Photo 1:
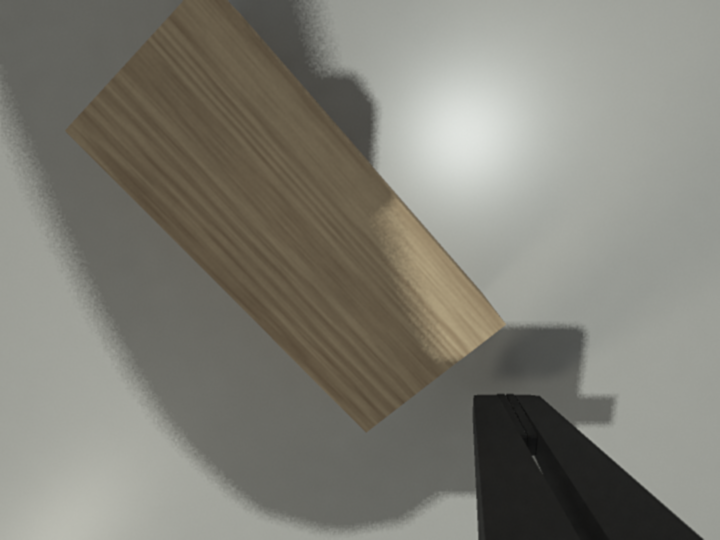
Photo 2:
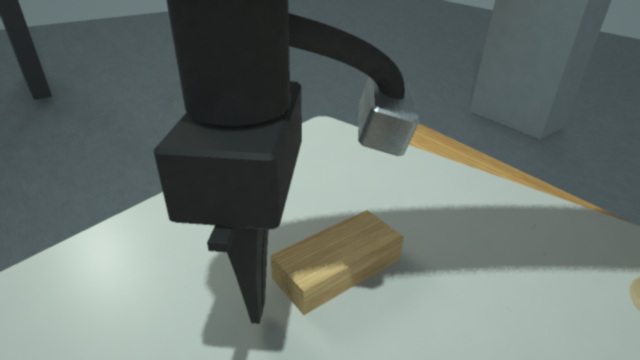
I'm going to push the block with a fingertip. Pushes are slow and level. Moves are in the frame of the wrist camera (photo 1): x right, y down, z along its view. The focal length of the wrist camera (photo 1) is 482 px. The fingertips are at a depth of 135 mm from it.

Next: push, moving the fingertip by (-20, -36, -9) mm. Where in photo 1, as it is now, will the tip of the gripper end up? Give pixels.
(438, 272)

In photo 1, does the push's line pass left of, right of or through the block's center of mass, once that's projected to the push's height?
Right of it

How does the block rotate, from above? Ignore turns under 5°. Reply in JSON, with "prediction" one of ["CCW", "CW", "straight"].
{"prediction": "CCW"}

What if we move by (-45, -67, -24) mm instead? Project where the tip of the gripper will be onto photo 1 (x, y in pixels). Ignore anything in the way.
(339, 138)

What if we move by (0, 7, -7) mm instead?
(513, 436)

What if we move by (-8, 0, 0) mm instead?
(475, 401)
